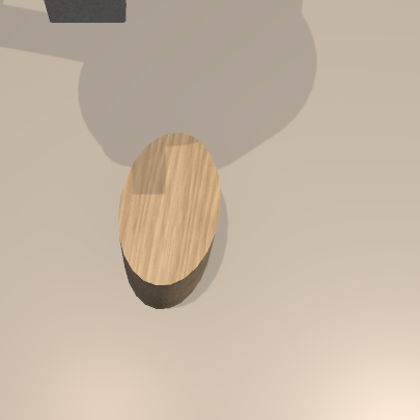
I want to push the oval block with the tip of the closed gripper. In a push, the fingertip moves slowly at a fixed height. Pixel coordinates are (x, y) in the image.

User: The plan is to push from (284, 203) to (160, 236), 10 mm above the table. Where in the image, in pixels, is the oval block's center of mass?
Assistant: (169, 223)

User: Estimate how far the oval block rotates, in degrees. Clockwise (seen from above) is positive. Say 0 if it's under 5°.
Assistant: 0
